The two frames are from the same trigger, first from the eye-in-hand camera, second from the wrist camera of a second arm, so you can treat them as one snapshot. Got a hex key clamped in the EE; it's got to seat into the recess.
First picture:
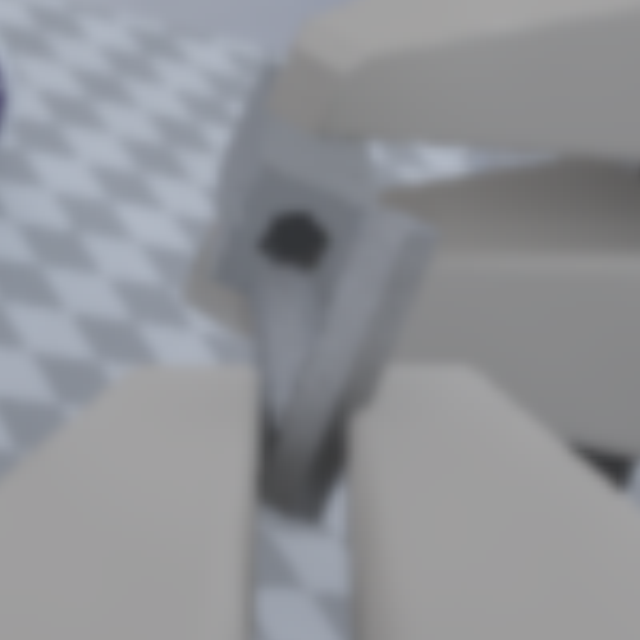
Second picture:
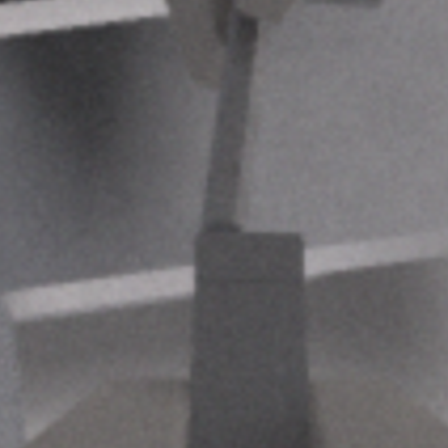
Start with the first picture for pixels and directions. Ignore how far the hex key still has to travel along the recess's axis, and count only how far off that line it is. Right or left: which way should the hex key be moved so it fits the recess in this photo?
right

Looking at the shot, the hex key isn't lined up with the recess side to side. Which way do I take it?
Right

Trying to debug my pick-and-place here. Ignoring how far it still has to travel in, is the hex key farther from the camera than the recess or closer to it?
Farther

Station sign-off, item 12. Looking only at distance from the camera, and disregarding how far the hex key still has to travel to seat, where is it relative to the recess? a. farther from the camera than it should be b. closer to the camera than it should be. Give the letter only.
a

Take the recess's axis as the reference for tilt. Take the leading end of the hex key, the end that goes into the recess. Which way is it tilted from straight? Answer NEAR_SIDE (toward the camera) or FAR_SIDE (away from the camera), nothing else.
FAR_SIDE

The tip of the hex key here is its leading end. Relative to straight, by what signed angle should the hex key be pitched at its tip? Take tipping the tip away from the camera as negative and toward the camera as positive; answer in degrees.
+4.3°
